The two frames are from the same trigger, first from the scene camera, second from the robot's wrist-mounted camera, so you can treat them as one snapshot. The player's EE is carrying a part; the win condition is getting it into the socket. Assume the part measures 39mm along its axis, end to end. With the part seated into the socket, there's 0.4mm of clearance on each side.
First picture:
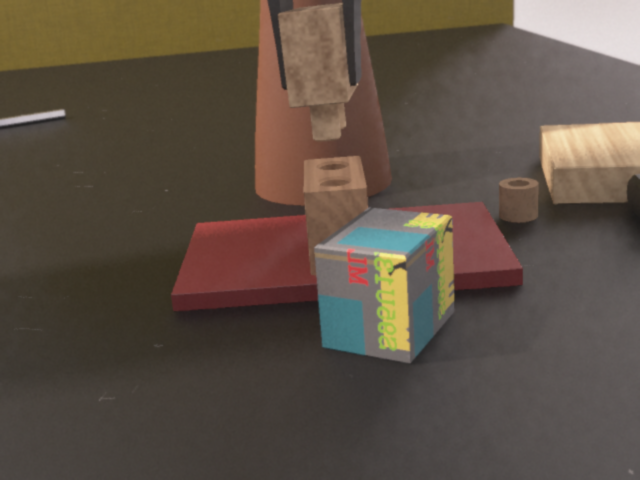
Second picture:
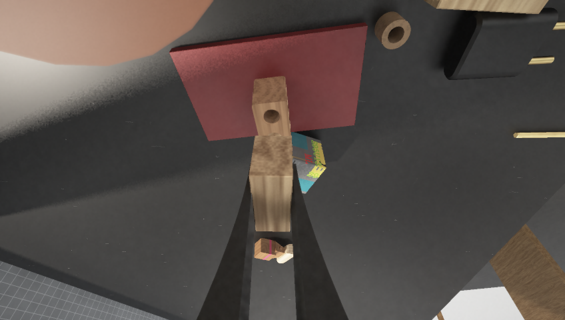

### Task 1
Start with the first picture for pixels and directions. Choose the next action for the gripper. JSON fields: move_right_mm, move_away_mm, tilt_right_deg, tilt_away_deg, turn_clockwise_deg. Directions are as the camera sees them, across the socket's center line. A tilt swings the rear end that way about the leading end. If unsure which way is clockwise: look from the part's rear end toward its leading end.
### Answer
{"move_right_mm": 0.1, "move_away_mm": 3.8, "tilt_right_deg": 2, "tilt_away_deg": -4, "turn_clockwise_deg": -7}
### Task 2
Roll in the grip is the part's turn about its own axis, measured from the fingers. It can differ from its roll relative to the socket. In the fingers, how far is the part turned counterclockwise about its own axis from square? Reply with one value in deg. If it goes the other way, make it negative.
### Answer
1.2
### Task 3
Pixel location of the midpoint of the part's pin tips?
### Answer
(330, 133)
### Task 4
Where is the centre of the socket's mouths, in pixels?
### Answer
(333, 173)
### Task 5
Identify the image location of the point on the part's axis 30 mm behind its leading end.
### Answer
(319, 36)
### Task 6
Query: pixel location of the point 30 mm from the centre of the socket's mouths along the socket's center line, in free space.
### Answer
(326, 81)
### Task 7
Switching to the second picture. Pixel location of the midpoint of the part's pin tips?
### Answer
(274, 151)
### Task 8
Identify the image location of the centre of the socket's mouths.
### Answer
(273, 130)
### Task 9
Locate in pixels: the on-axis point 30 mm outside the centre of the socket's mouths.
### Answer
(274, 168)
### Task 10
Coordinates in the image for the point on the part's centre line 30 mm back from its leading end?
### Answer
(272, 192)
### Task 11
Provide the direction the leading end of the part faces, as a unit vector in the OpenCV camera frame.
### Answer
[0.01, -0.69, 0.73]
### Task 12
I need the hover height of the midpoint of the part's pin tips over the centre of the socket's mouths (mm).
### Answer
14.1 mm
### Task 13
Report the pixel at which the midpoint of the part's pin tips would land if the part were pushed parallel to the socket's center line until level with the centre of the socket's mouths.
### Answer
(274, 135)
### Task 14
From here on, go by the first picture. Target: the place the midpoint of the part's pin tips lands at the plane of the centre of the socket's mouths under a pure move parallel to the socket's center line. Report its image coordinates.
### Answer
(333, 176)
